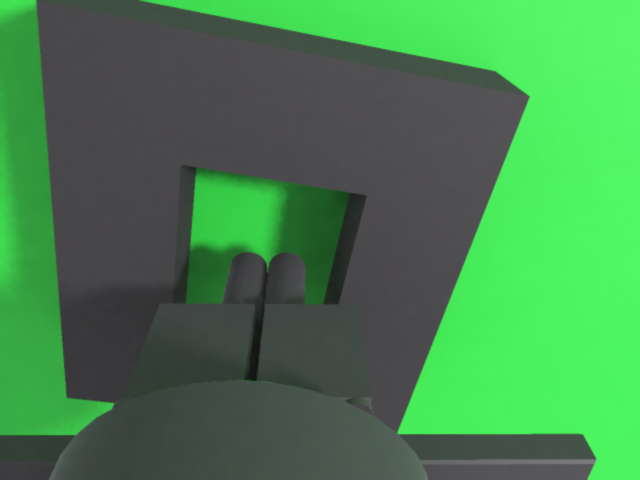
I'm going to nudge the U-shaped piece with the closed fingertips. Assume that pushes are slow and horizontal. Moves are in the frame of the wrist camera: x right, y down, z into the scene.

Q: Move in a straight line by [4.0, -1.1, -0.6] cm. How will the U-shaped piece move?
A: It slides, and turns counterclockwise by about 15° (seen from above).
